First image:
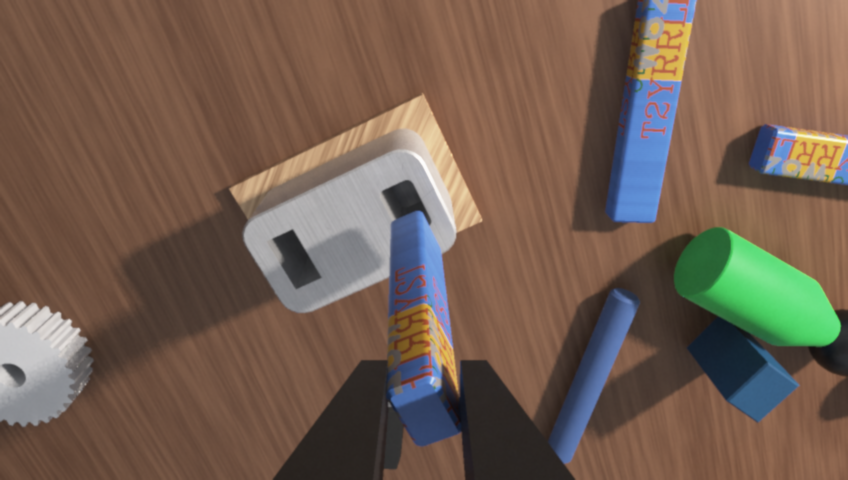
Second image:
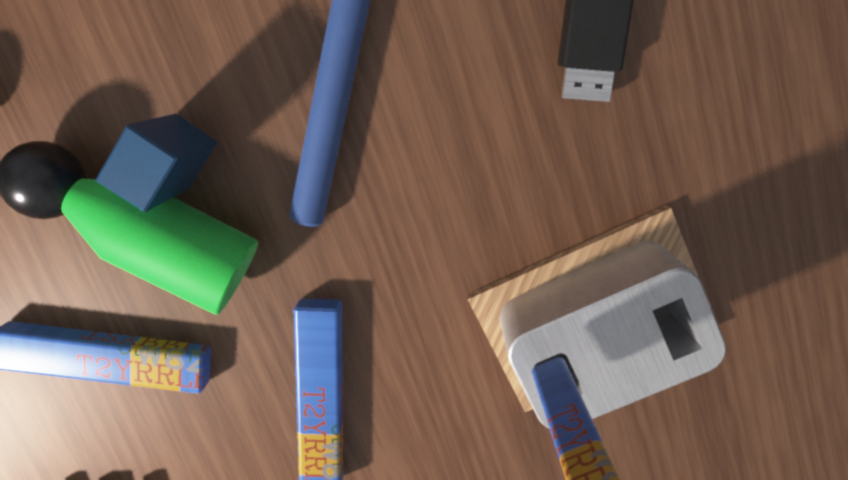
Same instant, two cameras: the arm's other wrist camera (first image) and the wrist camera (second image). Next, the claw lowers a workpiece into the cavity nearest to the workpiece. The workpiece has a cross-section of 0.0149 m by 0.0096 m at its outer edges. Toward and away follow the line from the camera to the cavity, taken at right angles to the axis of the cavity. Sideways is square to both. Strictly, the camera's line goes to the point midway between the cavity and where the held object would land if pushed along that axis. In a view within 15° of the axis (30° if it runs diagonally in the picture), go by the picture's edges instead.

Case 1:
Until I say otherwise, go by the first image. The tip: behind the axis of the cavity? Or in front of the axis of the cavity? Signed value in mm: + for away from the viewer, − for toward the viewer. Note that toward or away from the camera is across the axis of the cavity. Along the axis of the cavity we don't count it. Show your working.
The first image: tip at (415, 236), cavity at (405, 208)
The second image: tip at (555, 384), cavity at (558, 380)
Let g be the gap along the axis, d the offset away from the first image's camera, and s the offset to the right in the first image
s ≈ 2.9 mm
In the first image it looks 7.6 mm out along the axis: 0.33 g + 0.94 d - 0.02 s = 7.6
In the second image it looks 0.9 mm out along the axis: 0.5 g - 0.8 d - 0.32 s = 0.9
Solving: g = 10.7 mm, d = 4.4 mm
Final answer: +4.4

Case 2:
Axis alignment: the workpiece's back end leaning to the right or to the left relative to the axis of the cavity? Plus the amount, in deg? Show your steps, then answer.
Tip at (415, 236)
50 mm back along its center line: (421, 346)
If it were straight, that would be at (416, 326)
The difference has a component of 5.1 px to the right
At about 4.87 px/mm, that's 5.1 / 4.87 = 1.0 mm
Its back end leans asin(1.0 / 50) = 1° that way, so its tip points to the left
Final answer: 1° right

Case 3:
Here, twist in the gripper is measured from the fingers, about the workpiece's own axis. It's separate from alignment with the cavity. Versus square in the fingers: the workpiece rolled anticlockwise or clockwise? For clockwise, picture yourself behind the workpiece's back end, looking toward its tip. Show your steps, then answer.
Across its tip, its midline runs from (403, 241) to (428, 231)
Square in the fingers, that would run from (401, 236) to (430, 236)
So it's rolled about 24° anticlockwise
Final answer: Anticlockwise

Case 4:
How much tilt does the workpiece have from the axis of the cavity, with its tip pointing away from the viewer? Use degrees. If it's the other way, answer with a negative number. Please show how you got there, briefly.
Tip at (415, 236)
50 mm back along its center line: (421, 346)
If it were straight, that would be at (416, 326)
The difference has a component of 19.9 px away from the viewer
At about 4.24 px/mm, that's 19.9 / 4.24 = 4.7 mm
Its back end leans asin(4.7 / 50) = 5° that way, so its tip points toward the viewer
Final answer: -5

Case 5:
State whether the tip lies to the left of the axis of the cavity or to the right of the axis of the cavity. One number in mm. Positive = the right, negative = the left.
+2.9

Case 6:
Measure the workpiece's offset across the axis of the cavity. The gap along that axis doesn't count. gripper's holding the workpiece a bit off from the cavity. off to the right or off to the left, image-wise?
to the right
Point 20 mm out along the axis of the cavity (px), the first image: (405, 233)
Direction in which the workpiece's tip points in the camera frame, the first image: [-0.03, -0.46, 0.89]
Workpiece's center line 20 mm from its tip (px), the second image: (569, 417)
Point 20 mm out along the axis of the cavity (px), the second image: (572, 417)
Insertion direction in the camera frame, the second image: [0.02, -0.28, 0.96]
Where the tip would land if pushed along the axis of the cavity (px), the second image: (549, 366)
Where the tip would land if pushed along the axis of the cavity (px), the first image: (415, 223)
